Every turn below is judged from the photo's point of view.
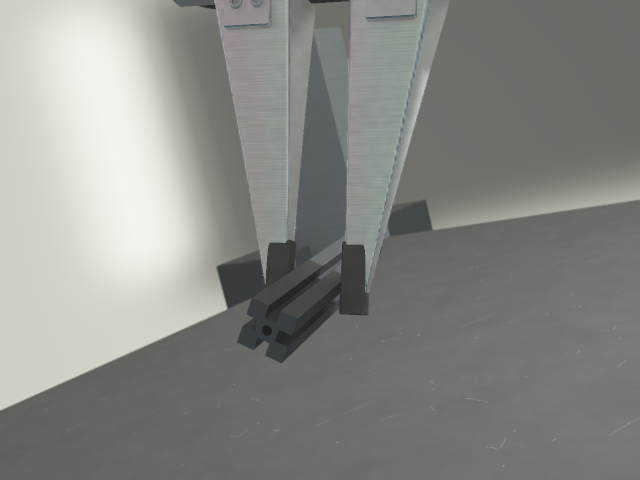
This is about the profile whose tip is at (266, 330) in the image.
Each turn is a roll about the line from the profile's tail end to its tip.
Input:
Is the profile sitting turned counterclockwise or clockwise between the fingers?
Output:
Clockwise
